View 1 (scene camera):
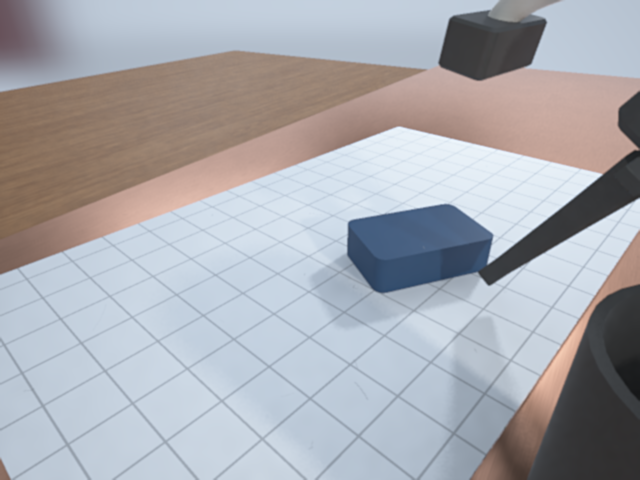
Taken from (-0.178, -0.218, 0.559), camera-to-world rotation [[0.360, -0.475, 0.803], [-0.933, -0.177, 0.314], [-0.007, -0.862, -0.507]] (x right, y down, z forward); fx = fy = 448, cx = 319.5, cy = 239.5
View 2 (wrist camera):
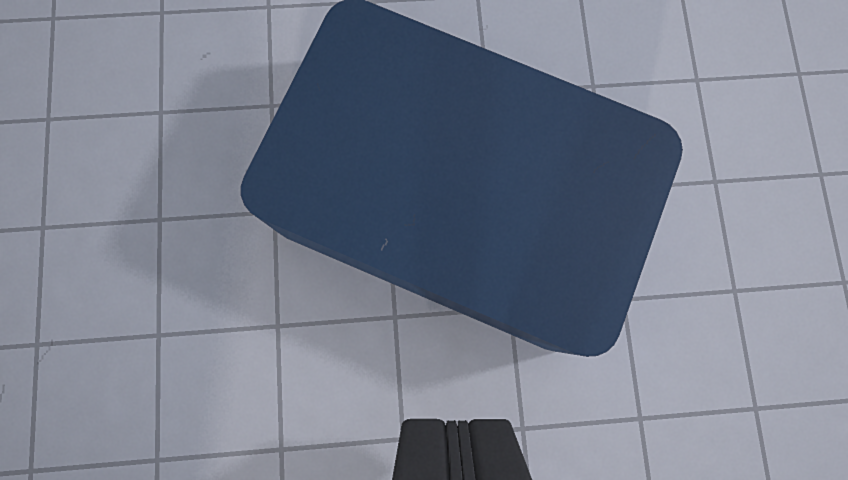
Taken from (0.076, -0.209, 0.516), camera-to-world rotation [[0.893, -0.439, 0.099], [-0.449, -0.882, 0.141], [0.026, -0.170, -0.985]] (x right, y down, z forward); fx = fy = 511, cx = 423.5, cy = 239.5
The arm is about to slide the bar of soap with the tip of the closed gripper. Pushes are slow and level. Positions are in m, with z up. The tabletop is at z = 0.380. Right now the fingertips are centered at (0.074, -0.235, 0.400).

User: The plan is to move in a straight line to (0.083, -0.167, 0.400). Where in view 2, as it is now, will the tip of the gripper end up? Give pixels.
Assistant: (356, 152)

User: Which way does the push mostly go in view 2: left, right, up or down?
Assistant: up

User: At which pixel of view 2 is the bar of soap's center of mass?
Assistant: (460, 183)

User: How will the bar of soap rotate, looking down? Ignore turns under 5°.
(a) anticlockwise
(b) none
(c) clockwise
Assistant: c

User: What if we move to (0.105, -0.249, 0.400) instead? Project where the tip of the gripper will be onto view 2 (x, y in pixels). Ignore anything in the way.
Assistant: (610, 432)
